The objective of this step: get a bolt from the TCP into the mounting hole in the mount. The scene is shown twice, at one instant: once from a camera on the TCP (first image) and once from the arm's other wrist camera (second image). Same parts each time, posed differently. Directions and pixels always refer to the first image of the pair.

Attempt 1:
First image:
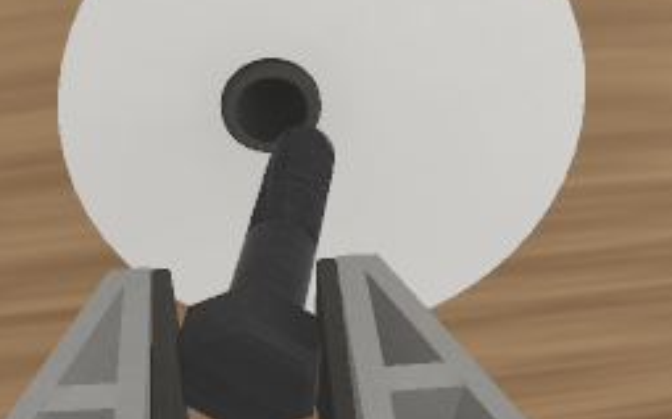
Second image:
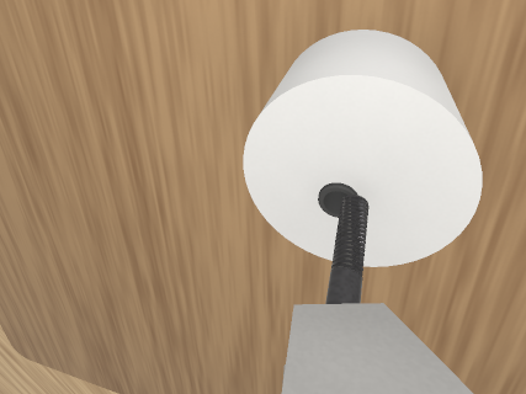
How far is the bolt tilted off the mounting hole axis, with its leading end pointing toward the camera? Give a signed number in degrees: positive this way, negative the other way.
-2
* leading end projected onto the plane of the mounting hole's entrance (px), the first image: (302, 142)

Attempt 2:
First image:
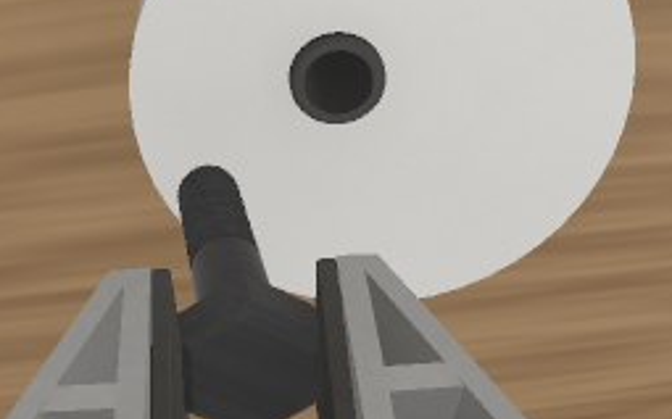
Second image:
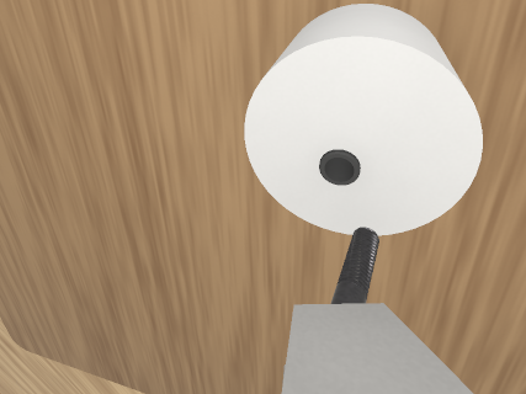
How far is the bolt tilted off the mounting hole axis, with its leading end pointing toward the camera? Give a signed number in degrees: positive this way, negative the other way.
-9
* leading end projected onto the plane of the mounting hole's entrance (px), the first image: (207, 164)

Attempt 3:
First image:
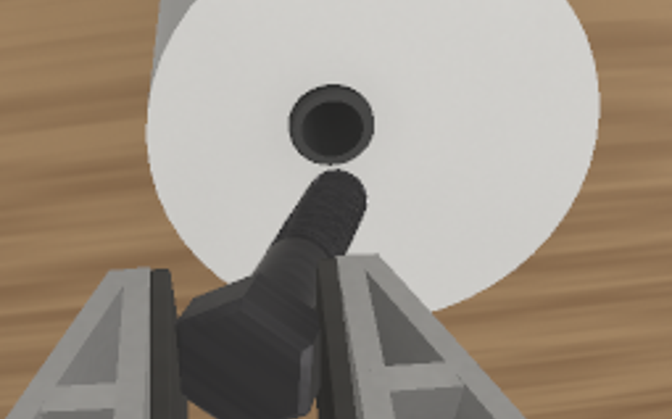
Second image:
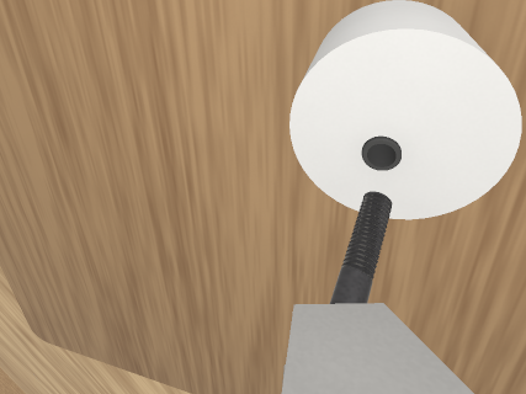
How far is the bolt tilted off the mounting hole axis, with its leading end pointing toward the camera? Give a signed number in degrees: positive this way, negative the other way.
-14
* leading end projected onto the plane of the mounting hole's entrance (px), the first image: (321, 124)

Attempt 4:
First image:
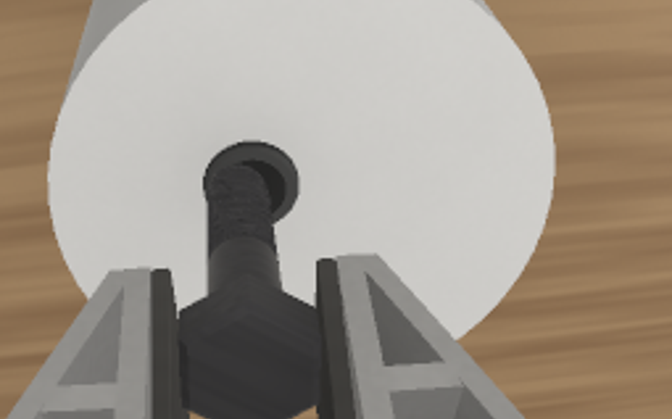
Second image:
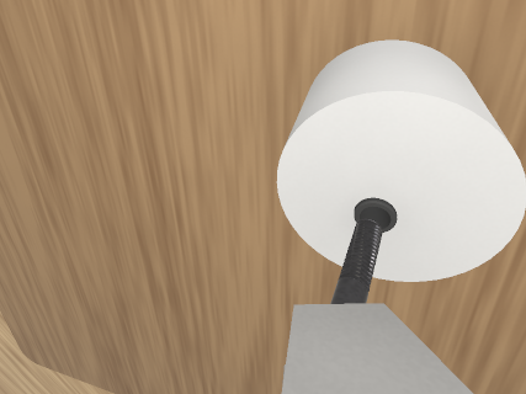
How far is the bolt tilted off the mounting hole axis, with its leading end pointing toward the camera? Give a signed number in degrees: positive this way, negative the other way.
-9
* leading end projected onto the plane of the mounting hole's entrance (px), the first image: (236, 182)

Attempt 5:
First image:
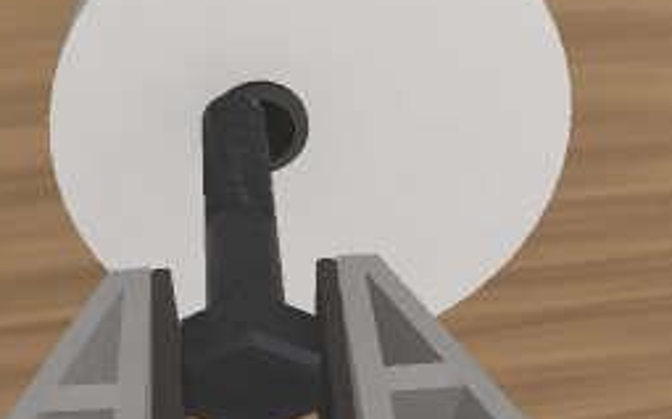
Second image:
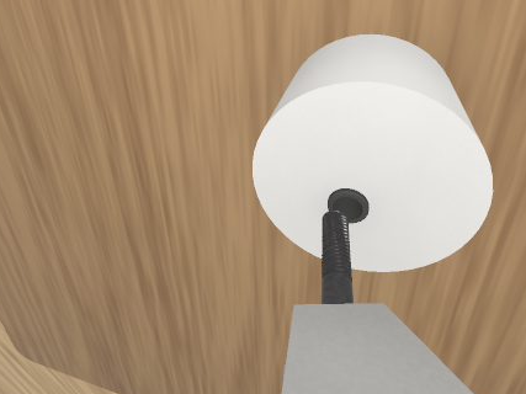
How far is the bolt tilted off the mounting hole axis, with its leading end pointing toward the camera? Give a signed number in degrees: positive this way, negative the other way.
7
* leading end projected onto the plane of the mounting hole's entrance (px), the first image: (233, 110)

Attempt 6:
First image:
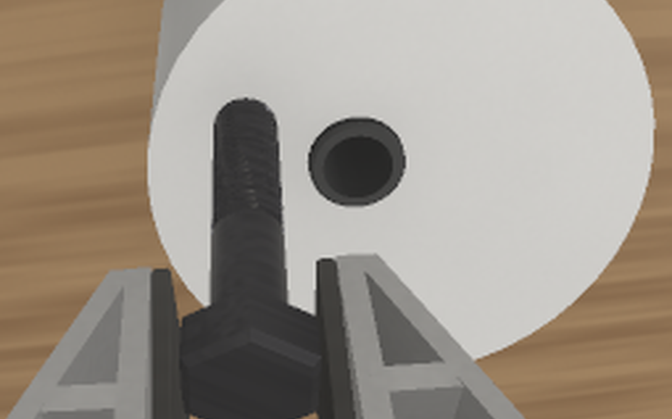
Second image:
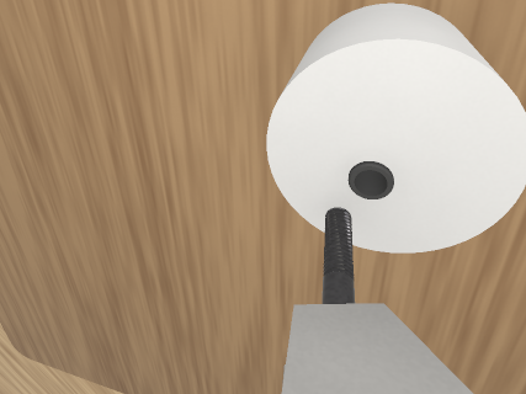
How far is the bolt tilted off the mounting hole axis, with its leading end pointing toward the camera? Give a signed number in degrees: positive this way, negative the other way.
5
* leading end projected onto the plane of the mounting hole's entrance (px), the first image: (245, 121)
